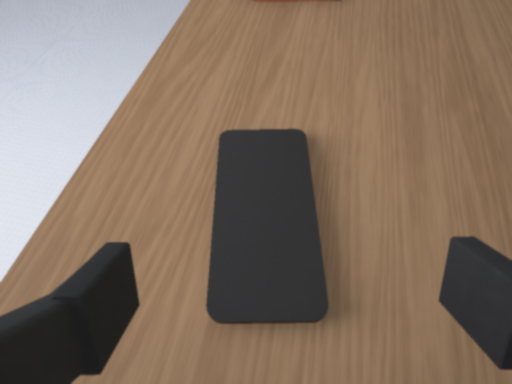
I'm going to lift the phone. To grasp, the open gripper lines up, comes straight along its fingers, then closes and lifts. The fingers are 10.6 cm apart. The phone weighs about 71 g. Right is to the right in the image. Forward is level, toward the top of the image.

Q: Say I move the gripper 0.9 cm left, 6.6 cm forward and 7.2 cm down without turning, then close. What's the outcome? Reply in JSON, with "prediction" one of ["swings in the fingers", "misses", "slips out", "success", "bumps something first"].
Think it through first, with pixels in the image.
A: Open fingertips: (182, 210) and (341, 207)
Their height above the table: 1.3 cm
Way in: clear.
The fingers overlap it by 0.6 cm from their tips.
Width at the pads: 6.9 cm
Once gripped, the pads press on it head-on.
Weight: about 71 g
Center of mass: (264, 209)
The pads can hold that.
Answer: {"prediction": "success"}
